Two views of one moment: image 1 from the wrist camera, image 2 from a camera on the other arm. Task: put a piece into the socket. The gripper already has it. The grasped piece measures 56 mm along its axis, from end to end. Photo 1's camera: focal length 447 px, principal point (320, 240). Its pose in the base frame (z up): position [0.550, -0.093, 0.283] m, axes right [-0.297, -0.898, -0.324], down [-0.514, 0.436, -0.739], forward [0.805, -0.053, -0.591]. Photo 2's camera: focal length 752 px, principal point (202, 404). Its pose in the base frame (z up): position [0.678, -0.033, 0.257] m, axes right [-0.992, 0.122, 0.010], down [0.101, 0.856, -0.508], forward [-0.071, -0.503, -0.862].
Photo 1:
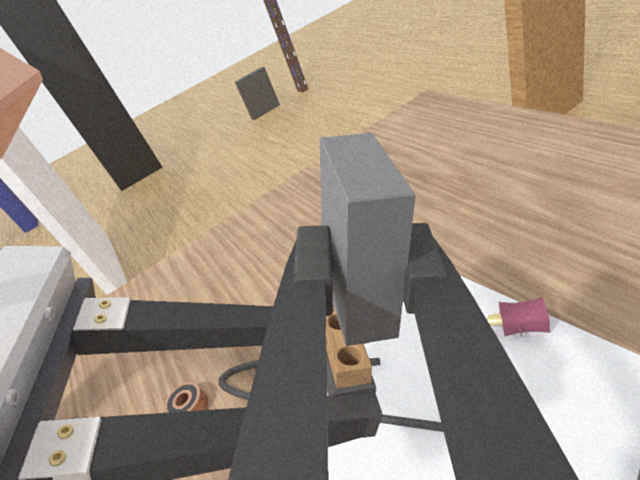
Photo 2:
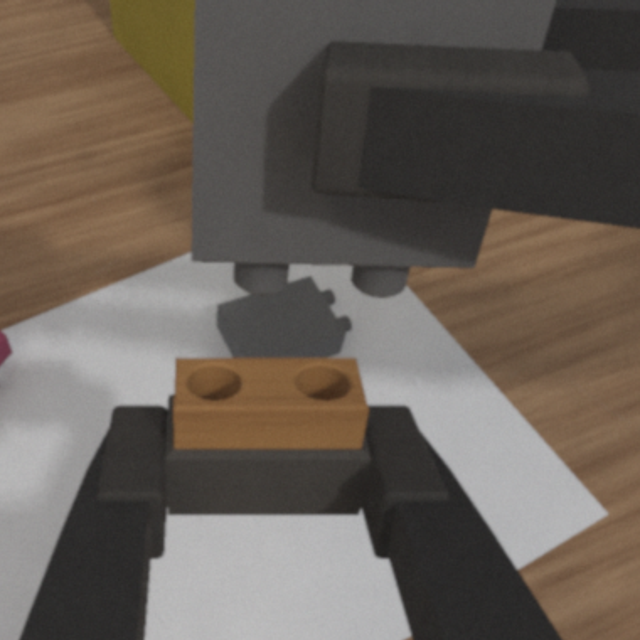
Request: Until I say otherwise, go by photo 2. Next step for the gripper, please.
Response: Move the piece 6.0 mm left and 3.5 mm to the near side. Then slide it straight in.
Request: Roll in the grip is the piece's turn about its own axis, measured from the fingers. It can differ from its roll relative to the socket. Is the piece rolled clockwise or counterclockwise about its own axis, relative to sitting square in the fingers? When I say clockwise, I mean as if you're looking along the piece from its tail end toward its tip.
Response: Counterclockwise
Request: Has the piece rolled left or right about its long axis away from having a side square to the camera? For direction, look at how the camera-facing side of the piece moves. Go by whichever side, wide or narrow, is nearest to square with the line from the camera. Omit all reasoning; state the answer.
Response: Right
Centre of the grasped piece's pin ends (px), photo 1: (356, 316)
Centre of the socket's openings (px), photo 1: (344, 337)
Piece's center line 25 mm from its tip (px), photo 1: (358, 257)
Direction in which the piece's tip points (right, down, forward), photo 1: [0.02, 0.81, 0.59]
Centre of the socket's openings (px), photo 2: (268, 381)
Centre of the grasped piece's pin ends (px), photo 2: (318, 283)
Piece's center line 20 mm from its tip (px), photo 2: (338, 148)
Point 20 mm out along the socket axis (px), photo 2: (277, 269)
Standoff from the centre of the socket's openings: 16.1 mm
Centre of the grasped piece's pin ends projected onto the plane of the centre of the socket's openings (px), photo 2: (308, 370)
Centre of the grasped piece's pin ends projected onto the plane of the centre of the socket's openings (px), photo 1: (355, 349)
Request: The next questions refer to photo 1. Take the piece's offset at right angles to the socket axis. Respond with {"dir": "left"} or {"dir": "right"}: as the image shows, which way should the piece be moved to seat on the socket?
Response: {"dir": "left"}
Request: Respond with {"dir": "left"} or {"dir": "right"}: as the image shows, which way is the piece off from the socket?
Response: {"dir": "right"}
